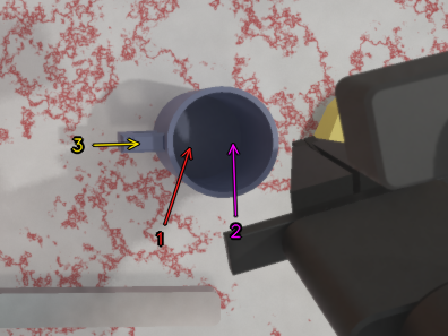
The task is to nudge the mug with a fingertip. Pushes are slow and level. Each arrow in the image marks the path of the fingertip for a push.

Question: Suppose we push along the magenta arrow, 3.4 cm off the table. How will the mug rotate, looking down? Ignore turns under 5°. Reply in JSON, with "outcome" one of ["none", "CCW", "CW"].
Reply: {"outcome": "CCW"}
